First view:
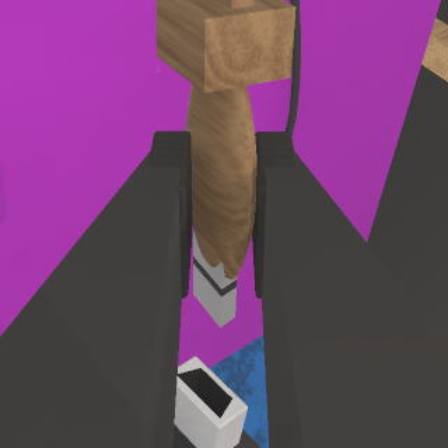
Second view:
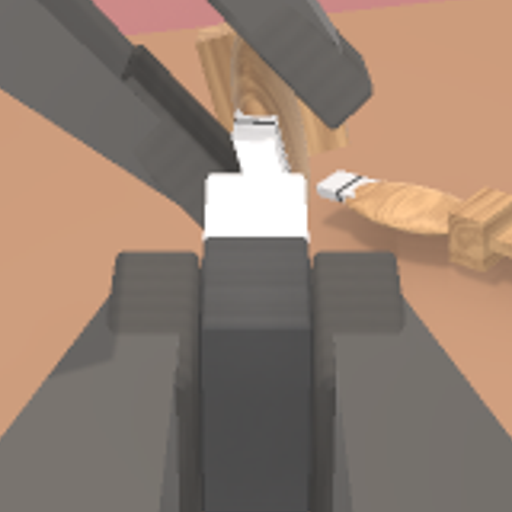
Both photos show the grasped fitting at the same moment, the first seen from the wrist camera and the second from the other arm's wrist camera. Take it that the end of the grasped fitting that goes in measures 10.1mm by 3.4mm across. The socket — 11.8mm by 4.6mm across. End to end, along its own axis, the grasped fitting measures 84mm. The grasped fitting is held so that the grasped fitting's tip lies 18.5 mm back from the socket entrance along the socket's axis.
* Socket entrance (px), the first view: (207, 389)
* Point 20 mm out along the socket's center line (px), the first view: (222, 313)
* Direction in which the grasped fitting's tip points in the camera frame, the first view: [-0.03, 0.88, 0.47]
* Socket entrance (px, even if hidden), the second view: (256, 259)
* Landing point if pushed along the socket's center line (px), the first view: (202, 378)
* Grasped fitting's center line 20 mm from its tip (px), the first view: (218, 205)
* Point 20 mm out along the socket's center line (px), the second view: (256, 155)

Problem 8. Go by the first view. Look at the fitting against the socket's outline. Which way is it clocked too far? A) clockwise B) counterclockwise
A

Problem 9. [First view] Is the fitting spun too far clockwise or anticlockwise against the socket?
clockwise
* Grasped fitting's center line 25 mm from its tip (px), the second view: (271, 128)
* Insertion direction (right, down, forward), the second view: [0.00, 0.52, -0.85]

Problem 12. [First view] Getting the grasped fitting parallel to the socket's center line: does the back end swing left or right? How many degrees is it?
Right, 7.2°
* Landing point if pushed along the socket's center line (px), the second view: (268, 287)

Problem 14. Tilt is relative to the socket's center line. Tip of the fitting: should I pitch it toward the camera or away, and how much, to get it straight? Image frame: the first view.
Away, 7.5°

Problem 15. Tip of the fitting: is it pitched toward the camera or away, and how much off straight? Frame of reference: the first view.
Toward, 7.5°

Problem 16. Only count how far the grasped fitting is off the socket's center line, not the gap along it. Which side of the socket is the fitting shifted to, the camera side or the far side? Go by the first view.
The far side, 2 mm.

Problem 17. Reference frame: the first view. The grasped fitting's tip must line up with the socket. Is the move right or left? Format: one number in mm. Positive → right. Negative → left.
1

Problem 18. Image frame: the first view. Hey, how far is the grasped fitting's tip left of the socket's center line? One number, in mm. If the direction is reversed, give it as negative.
1
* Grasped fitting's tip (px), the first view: (215, 308)
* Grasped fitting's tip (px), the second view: (266, 188)
